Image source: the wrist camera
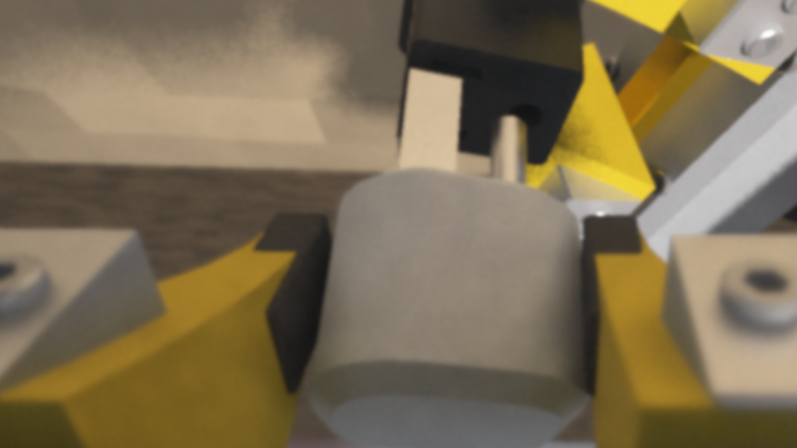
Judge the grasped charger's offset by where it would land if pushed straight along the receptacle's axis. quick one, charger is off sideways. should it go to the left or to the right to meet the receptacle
to the right

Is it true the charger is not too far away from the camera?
Yes

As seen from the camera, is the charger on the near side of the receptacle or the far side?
near
